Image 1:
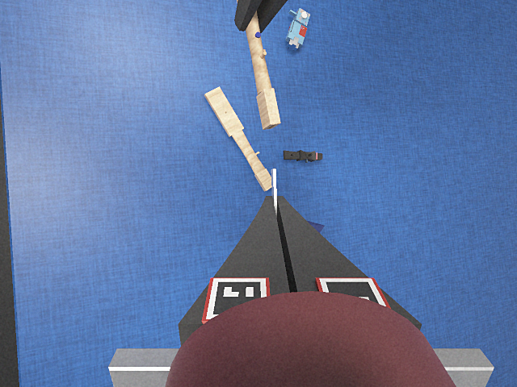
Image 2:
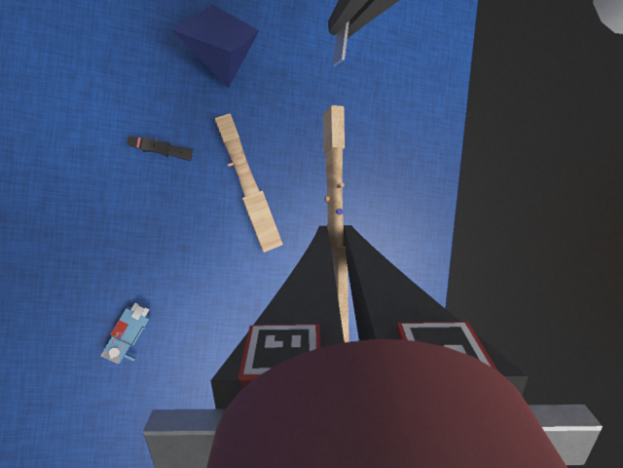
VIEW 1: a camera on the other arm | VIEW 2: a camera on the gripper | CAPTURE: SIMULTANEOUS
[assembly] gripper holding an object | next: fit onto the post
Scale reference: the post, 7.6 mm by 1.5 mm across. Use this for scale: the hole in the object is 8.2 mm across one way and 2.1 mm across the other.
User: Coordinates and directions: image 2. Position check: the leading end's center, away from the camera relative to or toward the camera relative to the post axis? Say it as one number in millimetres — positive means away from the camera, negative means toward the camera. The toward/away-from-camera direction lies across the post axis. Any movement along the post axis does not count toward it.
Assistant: 0.0
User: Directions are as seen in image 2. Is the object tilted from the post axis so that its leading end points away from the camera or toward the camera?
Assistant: Toward
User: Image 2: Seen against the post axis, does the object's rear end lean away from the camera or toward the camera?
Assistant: Away
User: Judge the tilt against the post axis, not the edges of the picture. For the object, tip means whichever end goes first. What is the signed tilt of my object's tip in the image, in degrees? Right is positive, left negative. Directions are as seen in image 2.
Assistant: -8°
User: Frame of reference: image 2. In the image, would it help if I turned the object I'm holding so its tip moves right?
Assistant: Yes
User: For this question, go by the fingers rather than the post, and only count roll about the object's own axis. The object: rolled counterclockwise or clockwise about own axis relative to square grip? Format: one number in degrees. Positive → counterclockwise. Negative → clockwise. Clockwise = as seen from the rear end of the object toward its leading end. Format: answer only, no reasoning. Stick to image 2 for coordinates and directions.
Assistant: -17
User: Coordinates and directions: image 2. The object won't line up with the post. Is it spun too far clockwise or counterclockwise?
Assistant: It's spun 14° too far counterclockwise.
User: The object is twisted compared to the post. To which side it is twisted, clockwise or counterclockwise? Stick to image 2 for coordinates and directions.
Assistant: Counterclockwise
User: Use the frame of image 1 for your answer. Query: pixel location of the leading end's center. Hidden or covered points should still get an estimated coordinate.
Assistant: (271, 126)
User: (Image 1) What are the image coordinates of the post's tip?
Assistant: (273, 168)
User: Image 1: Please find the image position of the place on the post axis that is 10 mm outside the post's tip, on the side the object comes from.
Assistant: (272, 150)
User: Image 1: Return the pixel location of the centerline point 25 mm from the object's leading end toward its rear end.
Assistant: (262, 80)
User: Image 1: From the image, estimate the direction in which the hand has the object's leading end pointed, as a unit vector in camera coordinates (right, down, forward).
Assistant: [0.20, 0.98, 0.03]
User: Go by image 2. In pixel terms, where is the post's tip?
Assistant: (338, 62)
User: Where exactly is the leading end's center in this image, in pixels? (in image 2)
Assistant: (333, 110)
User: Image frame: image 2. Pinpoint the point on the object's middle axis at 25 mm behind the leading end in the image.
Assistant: (334, 164)
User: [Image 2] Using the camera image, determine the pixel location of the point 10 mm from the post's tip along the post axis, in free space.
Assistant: (335, 83)
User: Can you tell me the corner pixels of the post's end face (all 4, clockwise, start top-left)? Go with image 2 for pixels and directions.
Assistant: (332, 65), (341, 58), (344, 59), (334, 66)
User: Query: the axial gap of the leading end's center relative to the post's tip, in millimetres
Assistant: 22.8
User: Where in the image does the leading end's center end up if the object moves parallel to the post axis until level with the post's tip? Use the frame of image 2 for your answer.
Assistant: (338, 62)
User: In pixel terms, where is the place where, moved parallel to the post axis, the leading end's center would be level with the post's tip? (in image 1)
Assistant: (273, 168)
